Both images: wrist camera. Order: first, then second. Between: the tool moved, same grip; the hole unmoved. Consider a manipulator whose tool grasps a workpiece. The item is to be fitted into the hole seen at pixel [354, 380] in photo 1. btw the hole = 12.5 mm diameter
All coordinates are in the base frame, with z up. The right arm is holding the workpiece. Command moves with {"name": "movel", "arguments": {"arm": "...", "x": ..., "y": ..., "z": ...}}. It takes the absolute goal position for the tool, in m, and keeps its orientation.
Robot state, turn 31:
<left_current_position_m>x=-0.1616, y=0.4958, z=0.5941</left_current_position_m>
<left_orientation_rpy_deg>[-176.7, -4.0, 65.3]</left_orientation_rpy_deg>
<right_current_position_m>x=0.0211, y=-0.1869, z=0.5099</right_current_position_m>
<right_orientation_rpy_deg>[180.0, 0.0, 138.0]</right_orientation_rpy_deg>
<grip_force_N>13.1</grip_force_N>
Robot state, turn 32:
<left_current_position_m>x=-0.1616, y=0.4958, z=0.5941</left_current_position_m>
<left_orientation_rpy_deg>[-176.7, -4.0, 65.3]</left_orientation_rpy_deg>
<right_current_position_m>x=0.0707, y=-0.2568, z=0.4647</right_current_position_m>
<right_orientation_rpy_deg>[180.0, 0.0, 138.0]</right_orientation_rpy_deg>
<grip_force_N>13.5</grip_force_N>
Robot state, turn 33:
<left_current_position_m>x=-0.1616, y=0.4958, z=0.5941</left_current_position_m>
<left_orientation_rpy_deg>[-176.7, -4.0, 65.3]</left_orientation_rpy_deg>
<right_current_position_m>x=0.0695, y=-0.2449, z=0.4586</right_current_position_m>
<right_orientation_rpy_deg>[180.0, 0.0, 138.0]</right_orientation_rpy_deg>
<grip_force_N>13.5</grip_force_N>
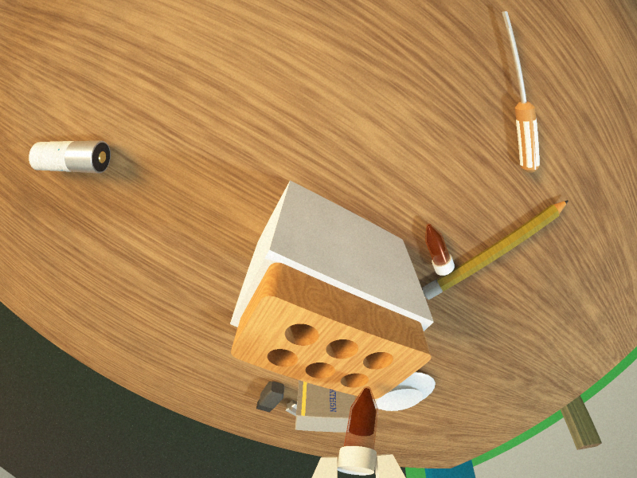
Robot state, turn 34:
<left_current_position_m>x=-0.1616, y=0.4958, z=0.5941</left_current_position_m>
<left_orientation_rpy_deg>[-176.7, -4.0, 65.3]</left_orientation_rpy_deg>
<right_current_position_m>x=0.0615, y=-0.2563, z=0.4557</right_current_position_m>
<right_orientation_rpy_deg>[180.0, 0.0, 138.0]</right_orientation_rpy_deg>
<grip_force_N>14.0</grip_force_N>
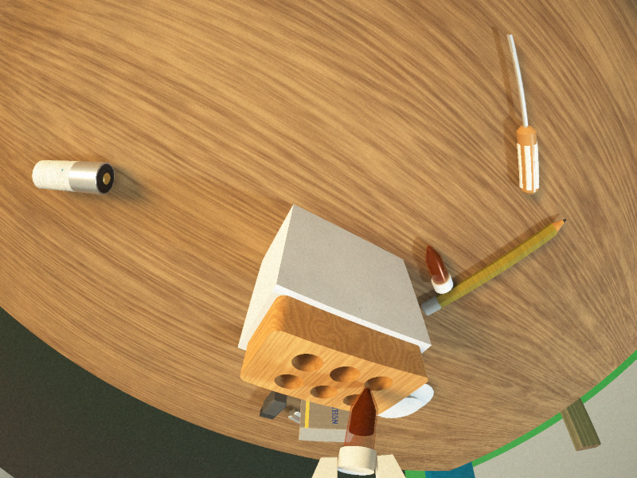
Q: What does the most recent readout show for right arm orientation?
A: [180.0, 0.0, 138.0]
